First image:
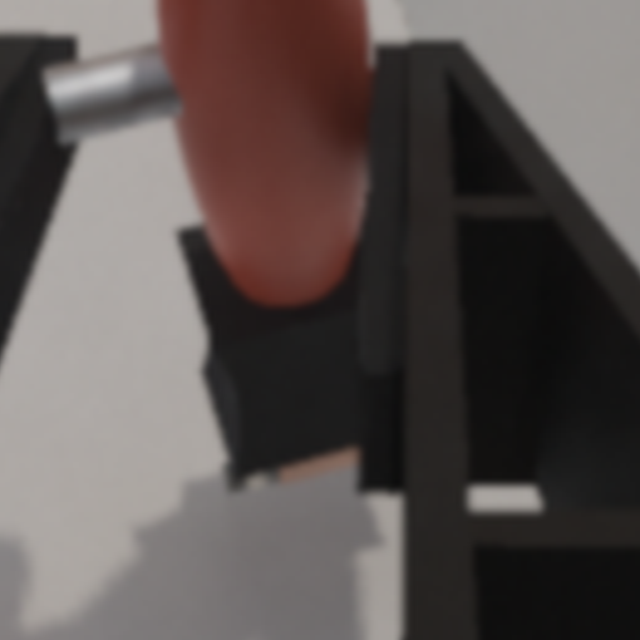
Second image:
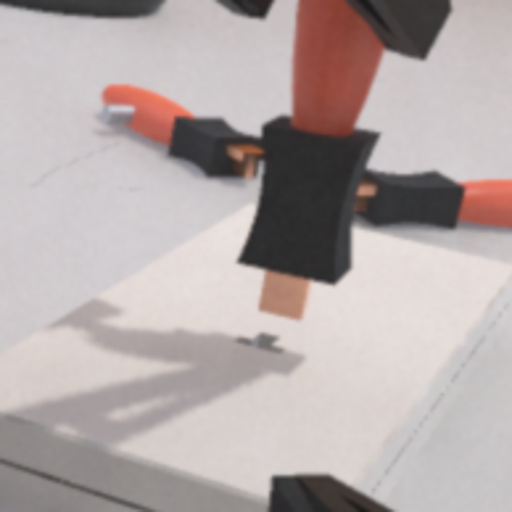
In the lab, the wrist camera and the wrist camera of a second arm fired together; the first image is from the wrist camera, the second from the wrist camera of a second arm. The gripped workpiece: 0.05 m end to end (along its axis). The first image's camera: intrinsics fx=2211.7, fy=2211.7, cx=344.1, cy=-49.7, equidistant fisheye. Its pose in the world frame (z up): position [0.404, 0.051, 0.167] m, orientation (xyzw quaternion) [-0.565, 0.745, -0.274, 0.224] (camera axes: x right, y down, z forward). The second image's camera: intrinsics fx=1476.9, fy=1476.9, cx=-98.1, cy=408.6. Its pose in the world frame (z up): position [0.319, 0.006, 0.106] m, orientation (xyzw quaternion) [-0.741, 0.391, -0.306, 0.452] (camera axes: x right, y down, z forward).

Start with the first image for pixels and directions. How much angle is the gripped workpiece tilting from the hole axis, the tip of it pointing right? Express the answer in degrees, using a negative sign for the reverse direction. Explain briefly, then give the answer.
Tip at [309, 443]
30 mm back along its center line: [274, 124]
If it were straight, that would be at [284, 122]
The difference has a component of 10.2 px left
At about 22.21 px/mm, that's 10.2 / 22.21 = 0.5 mm
Its tail end leans asin(0.5 / 30) = 1° that way, so its tip points right
So: +1
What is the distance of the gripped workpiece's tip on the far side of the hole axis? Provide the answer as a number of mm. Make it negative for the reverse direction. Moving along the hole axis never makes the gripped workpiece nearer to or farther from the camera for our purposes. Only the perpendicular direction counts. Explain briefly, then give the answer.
The first image: tip at [309, 443], hole at [261, 446]
The second image: tip at [285, 310], hole at [263, 341]
Let g be the gap along the axis, d the offset away from the first image's camera, and s the offset to the right in the first image
s ≈ 2.8 mm
In the first image it looks -0.1 mm out along the axis: 0.48 g + 0.88 d - 0.02 s = -0.1
In the second image it looks 3.4 mm out along the axis: 0.94 g + 0.3 d - 0.13 s = 3.4
Solving: g = 4.9 mm, d = -2.7 mm
So: -2.7
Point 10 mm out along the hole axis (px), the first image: [250, 359]
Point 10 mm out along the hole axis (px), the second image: [282, 250]
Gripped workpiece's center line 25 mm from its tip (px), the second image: [335, 62]
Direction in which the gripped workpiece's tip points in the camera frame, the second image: [-0.09, 0.91, 0.40]
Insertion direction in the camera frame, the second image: [-0.10, 0.91, 0.40]
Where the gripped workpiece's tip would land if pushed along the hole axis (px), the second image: [275, 355]
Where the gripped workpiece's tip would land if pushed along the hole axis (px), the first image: [313, 483]
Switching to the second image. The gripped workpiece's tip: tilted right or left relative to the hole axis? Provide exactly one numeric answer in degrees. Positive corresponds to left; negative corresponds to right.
-1
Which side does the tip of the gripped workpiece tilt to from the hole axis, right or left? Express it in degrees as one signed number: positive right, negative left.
+1
